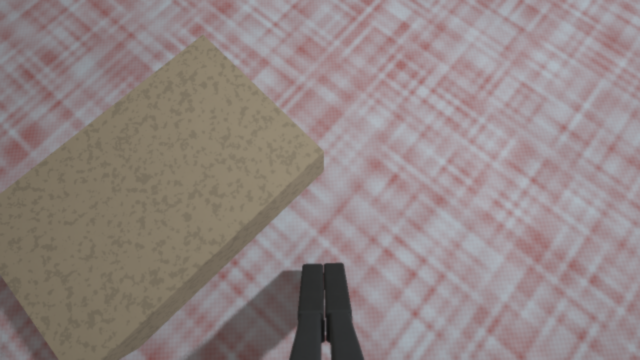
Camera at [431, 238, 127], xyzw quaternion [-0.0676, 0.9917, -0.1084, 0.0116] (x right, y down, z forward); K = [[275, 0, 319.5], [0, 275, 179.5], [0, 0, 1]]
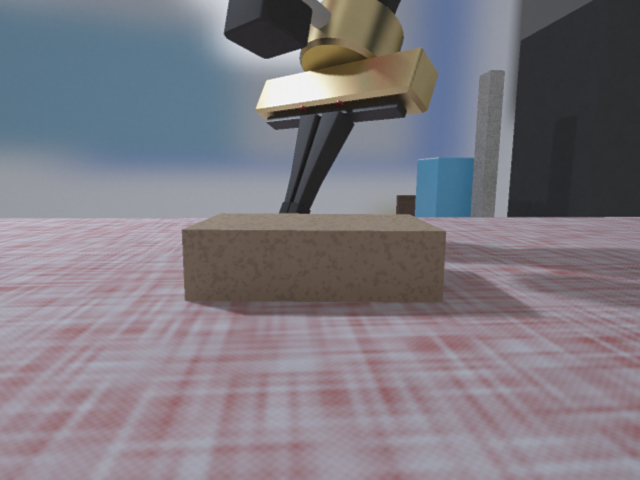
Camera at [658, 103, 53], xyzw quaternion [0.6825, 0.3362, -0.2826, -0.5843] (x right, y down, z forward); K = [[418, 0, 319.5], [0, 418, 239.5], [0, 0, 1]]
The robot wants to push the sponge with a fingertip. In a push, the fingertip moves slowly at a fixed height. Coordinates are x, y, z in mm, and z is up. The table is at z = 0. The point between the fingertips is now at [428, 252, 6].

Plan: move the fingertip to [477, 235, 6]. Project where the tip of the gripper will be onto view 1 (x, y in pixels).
[217, 219]

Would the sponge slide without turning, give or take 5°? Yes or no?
Yes

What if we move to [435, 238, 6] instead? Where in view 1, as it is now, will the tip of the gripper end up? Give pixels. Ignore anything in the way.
[313, 241]

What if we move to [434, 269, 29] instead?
[298, 337]

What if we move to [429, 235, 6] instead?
[326, 234]
